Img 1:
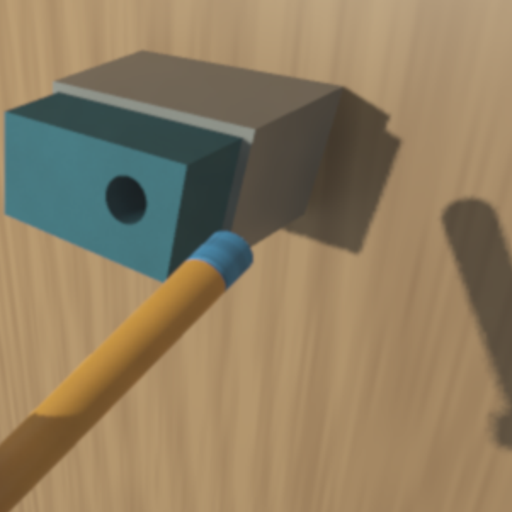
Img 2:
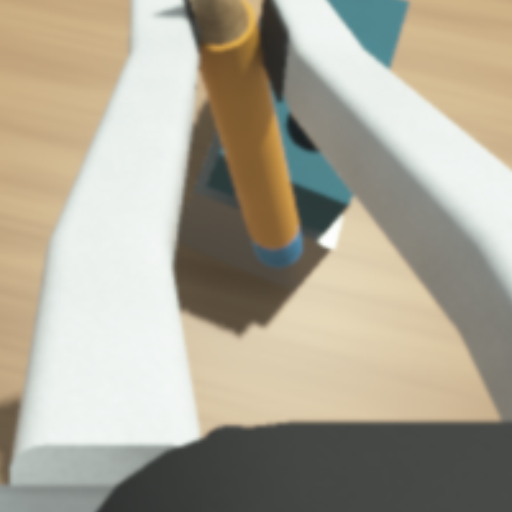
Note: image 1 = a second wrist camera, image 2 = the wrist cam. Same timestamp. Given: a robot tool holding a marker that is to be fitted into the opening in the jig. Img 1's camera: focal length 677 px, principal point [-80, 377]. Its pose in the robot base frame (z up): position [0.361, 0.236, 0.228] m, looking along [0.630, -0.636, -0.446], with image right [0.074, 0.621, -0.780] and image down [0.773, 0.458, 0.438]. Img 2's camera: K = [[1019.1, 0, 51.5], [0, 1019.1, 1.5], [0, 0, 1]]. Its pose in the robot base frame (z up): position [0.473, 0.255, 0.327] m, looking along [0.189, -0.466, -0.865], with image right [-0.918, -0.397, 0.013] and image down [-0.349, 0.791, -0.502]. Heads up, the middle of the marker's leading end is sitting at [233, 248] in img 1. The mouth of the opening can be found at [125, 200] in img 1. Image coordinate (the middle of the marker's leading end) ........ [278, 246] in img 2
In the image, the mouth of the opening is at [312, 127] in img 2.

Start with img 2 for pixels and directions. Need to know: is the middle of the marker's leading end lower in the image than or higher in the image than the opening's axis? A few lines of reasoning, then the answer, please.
Leading end at [278, 246], opening at [312, 127]
Gap along the axis ≈ 5.2 mm
Pushed straight in, it lands at [273, 252]
Its miss has a component of 125.5 px down in the image
Scale that way ≈ 3.68 px/mm
Offset = 125.5 / 3.68 = 34.1 mm
Final answer: Lower

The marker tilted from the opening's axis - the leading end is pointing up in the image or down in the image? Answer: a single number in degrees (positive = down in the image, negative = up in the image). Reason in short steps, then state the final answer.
Leading end at [278, 246]
50 mm back along its center line: [253, 151]
If it were straight, that would be at [327, 174]
The difference has a component of 27.6 px up in the image
At about 4.55 px/mm, that's 27.6 / 4.55 = 6.1 mm
Its rear end leans asin(6.1 / 50) = 7° that way, so its leading end points down in the image
Final answer: 7

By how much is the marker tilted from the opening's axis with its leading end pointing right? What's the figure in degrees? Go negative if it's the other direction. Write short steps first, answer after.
Leading end at [278, 246]
50 mm back along its center line: [253, 151]
If it were straight, that would be at [327, 174]
The difference has a component of 68.0 px left
At about 4.77 px/mm, that's 68.0 / 4.77 = 14.3 mm
Its rear end leans asin(14.3 / 50) = 17° that way, so its leading end points right
Final answer: 17
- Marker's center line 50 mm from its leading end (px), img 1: [101, 380]
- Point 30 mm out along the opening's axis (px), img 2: [341, 79]
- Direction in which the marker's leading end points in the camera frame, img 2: [0.27, 0.58, 0.76]
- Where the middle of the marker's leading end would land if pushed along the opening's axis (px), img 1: [245, 241]

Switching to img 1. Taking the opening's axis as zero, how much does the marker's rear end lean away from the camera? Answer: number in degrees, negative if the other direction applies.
13

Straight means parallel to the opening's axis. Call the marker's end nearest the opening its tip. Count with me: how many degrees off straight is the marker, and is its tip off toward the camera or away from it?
13 degrees, toward the camera.
